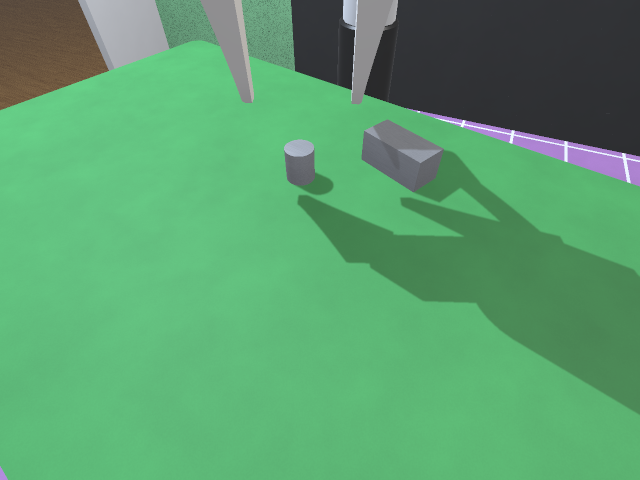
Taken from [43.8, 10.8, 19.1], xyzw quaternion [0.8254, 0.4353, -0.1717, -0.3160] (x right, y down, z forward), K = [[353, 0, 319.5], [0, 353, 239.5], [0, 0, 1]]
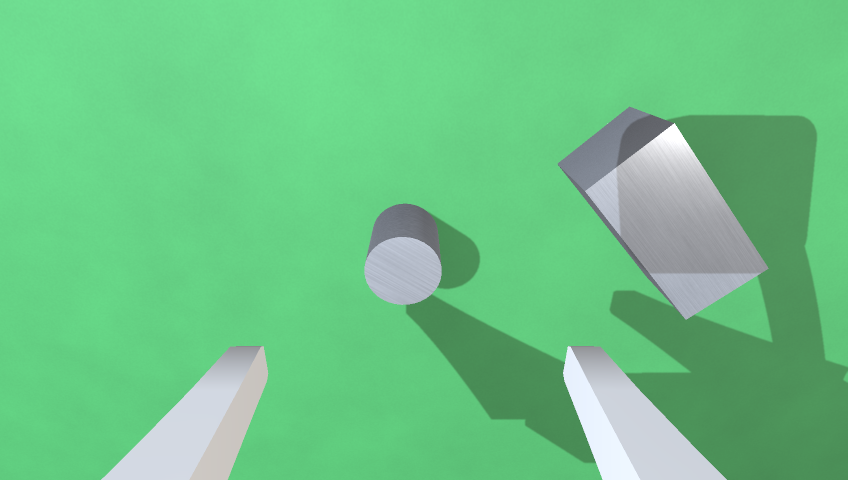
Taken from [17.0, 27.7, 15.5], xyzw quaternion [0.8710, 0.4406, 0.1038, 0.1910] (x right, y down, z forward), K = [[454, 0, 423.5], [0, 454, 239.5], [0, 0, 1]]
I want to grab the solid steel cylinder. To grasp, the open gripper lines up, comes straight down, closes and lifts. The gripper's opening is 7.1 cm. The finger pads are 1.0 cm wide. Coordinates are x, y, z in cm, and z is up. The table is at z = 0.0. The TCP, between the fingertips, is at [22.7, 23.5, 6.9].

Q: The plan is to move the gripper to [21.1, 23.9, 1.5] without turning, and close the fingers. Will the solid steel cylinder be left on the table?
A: Yes

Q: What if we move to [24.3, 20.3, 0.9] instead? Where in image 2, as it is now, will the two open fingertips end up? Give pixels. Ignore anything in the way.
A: [282, 320] and [466, 321]

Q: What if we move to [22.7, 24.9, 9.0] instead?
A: [286, 398] and [663, 397]
